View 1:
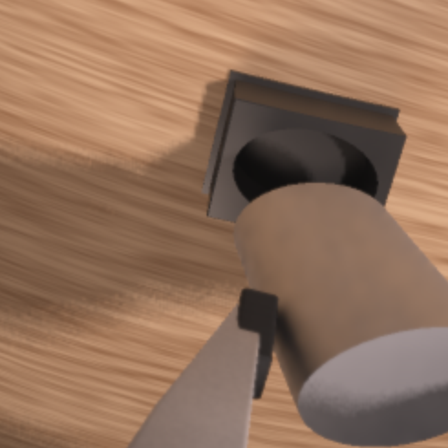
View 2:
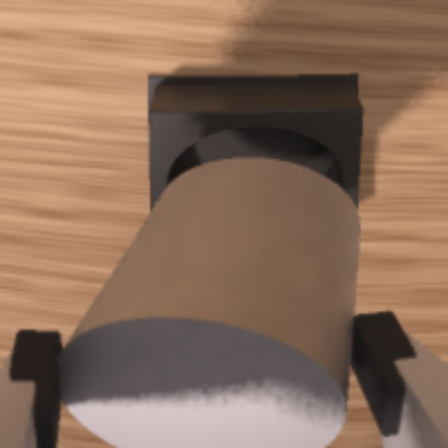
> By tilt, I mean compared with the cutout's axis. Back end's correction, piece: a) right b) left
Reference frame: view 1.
b
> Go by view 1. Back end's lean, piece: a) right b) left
a
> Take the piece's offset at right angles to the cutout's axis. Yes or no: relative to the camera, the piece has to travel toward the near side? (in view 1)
Yes
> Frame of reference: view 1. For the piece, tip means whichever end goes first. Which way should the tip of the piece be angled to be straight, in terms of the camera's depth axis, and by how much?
Away from the camera, 4°
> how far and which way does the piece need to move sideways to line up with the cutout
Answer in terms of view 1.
1 mm right
